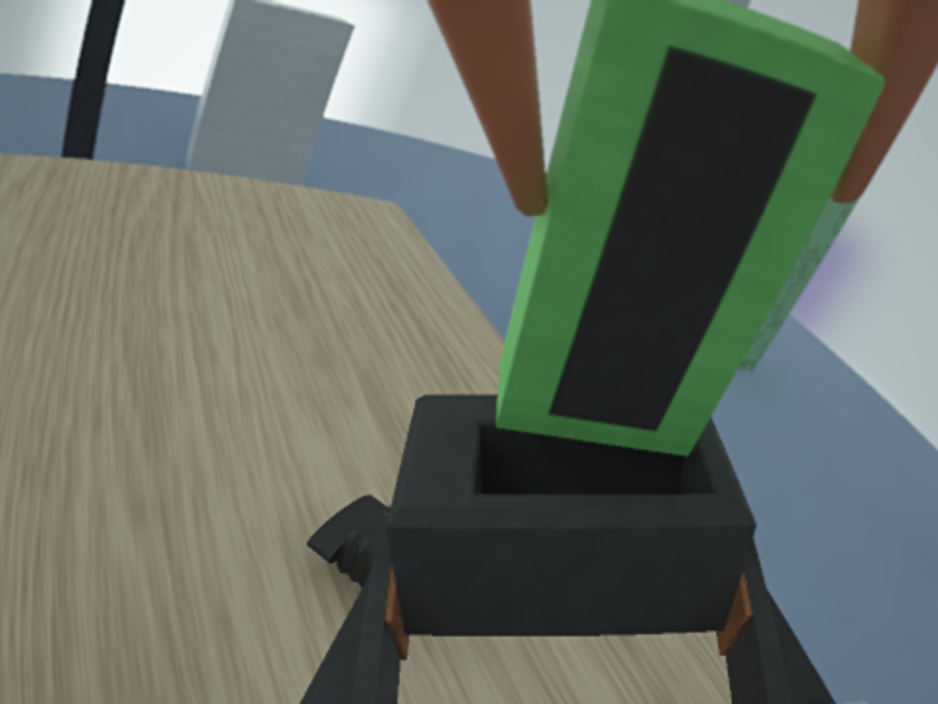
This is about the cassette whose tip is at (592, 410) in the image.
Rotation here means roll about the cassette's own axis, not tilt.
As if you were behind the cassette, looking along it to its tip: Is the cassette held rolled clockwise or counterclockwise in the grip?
Clockwise

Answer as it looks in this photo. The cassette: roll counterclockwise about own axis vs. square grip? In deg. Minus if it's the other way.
-3

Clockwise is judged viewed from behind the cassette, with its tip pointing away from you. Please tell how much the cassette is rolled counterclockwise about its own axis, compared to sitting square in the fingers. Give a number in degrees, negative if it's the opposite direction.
-3

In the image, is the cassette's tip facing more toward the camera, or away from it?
Away
